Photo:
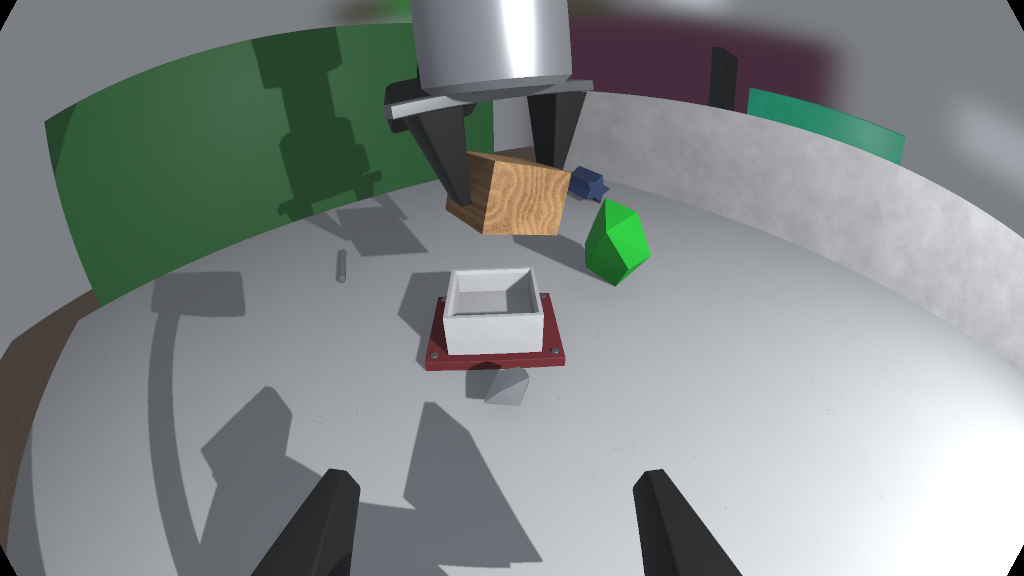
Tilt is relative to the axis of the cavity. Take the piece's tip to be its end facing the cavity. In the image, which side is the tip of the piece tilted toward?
Left
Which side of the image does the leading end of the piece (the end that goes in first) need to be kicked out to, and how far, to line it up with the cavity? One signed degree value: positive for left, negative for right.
-12°
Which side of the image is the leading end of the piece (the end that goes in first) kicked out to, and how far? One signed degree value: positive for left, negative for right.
12°
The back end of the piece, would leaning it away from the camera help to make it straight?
No
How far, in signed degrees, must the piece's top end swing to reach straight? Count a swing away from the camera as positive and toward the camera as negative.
-7°
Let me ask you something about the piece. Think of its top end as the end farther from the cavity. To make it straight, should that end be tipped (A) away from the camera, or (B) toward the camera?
B
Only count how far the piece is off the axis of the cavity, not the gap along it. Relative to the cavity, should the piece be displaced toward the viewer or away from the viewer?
Away from the viewer
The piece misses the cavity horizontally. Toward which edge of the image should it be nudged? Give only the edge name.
left
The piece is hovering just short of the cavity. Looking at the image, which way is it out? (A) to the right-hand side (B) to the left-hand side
A
